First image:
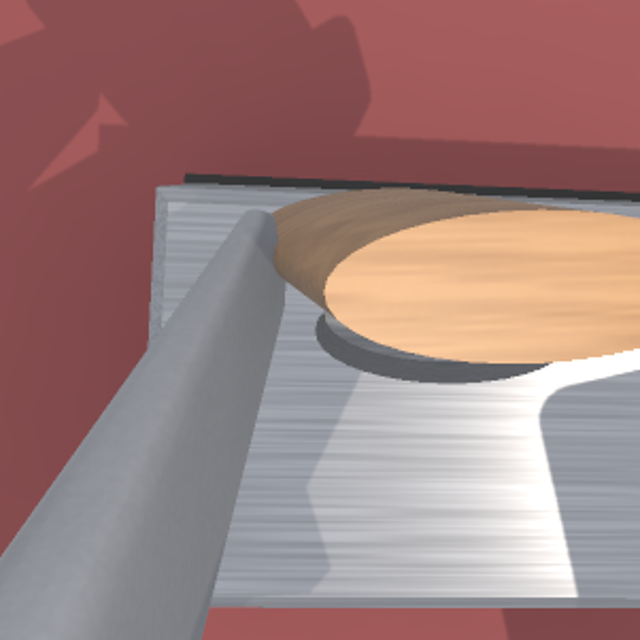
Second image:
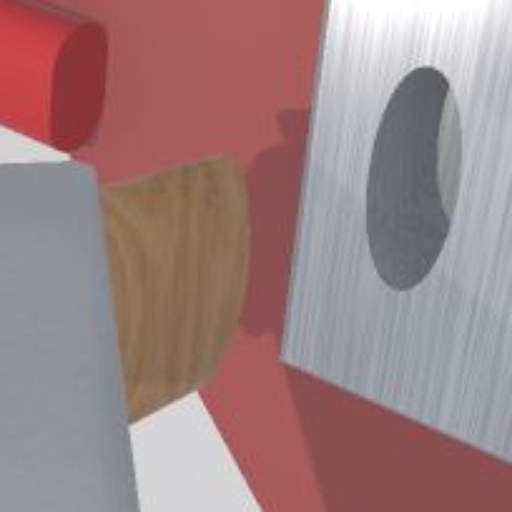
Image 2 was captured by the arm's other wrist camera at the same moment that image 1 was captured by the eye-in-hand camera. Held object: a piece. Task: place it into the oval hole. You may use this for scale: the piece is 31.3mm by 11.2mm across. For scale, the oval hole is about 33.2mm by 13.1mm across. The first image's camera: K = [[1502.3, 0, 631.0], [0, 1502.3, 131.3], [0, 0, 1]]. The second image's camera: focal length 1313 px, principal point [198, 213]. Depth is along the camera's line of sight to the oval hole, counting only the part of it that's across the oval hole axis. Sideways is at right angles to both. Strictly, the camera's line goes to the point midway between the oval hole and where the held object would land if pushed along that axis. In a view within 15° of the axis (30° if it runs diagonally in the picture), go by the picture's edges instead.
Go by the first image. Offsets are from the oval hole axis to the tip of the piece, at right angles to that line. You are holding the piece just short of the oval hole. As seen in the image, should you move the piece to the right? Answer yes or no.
Yes
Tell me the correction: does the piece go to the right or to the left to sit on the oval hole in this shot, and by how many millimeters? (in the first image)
To the right, 6.6 millimeters
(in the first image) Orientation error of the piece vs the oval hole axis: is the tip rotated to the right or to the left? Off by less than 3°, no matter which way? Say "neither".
left
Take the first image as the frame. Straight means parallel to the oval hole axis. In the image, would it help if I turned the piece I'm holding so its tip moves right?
Yes
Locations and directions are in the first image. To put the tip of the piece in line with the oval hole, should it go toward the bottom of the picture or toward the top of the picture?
down
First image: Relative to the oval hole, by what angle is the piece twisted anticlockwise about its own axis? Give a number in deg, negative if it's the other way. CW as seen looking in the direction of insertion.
3
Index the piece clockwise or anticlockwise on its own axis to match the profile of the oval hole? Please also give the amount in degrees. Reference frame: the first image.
clockwise, 3°
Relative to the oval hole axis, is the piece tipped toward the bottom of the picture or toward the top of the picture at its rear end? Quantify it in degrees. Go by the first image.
down, 1°
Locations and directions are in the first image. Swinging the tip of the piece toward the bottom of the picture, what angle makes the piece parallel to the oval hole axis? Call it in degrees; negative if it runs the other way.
1
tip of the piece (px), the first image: [392, 238]
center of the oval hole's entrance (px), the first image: [445, 332]
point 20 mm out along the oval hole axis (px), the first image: [450, 352]
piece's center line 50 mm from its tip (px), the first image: [506, 275]
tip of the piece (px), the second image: [207, 274]
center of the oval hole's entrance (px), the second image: [412, 183]
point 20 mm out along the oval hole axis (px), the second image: [338, 237]
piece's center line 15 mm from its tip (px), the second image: [137, 303]
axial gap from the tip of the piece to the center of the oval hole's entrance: 27.8 mm
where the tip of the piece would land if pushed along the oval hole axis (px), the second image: [319, 199]
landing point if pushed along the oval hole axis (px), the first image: [394, 228]
